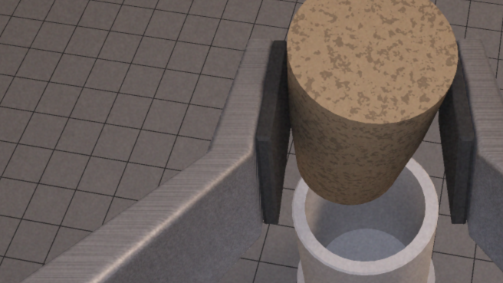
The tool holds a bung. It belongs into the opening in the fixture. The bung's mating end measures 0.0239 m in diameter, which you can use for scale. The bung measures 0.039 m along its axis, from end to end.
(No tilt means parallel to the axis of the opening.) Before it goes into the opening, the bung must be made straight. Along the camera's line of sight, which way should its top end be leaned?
Away from the camera
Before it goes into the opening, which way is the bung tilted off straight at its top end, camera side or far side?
Camera side
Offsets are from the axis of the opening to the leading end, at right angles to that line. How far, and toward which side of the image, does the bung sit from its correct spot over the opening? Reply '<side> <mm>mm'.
left 3.0mm
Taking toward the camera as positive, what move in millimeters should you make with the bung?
2.6 mm
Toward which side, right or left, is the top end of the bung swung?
right
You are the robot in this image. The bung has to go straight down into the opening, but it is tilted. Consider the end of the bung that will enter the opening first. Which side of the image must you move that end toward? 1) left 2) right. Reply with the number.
2
